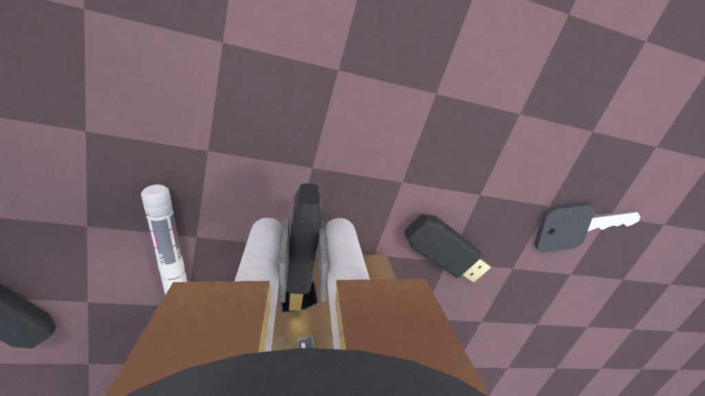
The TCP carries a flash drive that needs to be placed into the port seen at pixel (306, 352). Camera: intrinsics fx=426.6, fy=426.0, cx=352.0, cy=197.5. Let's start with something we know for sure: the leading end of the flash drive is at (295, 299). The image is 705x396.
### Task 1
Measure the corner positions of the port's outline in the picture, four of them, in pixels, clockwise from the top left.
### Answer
(297, 339), (311, 337), (316, 365), (301, 368)

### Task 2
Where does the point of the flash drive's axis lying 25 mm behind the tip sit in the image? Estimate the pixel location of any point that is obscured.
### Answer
(301, 252)

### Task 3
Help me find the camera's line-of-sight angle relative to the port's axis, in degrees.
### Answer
39°

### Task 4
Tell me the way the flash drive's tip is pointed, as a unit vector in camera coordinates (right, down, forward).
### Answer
[-0.17, 0.83, 0.54]

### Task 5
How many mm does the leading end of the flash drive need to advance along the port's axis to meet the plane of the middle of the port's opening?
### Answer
2.4 mm

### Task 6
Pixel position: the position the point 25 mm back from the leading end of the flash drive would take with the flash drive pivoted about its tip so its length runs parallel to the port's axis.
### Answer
(292, 250)

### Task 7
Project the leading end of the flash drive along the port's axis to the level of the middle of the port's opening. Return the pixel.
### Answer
(295, 303)

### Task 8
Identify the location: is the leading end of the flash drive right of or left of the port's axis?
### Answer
left

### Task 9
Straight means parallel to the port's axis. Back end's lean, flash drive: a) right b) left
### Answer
a

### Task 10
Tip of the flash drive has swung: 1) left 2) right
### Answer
1

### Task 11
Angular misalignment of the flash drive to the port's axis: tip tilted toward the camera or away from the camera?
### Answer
away

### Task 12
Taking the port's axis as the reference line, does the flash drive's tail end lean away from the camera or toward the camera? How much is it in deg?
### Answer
toward, 2°

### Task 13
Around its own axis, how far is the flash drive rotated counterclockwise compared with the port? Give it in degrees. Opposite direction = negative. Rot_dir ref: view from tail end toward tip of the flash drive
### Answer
-7

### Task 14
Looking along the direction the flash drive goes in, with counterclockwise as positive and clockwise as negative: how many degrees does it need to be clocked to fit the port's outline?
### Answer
7°

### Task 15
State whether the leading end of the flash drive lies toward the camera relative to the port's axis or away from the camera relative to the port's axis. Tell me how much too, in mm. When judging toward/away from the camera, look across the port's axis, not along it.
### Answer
away, 24.0 mm

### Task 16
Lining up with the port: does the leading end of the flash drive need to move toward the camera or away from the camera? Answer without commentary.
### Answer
toward
